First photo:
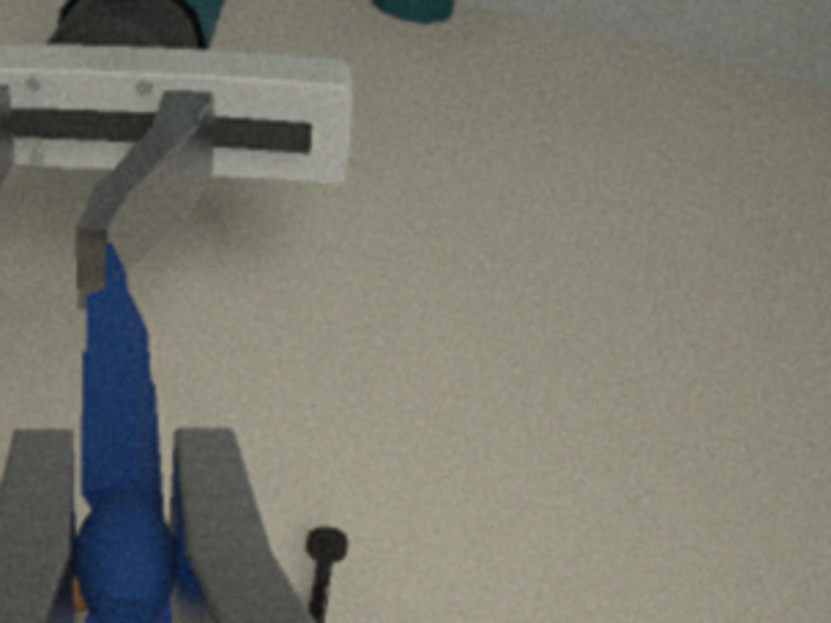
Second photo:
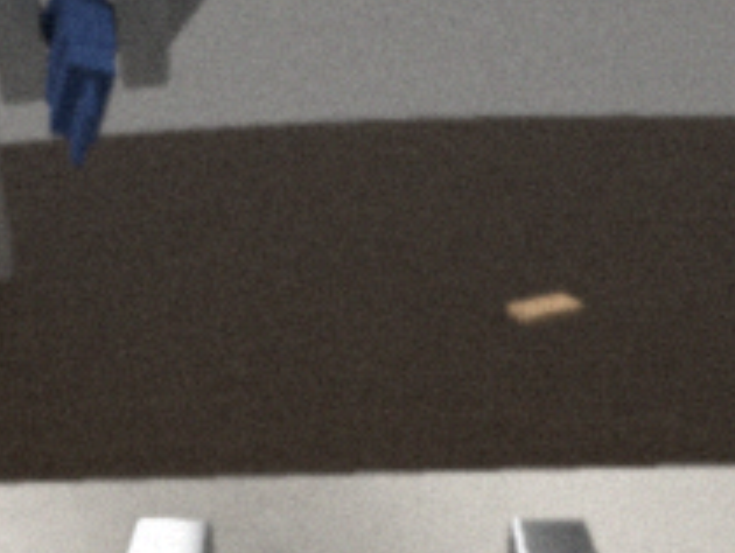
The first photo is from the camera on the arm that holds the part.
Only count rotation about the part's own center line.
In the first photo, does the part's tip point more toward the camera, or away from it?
Away
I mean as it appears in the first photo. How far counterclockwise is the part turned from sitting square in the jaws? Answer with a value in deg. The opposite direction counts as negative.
22
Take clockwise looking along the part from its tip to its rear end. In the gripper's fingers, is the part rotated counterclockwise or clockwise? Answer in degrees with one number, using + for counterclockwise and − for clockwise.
-22
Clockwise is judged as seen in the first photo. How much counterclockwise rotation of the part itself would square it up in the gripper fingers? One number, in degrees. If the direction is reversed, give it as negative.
-22
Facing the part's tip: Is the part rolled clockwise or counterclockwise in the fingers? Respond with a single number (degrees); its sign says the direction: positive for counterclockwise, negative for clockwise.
-22
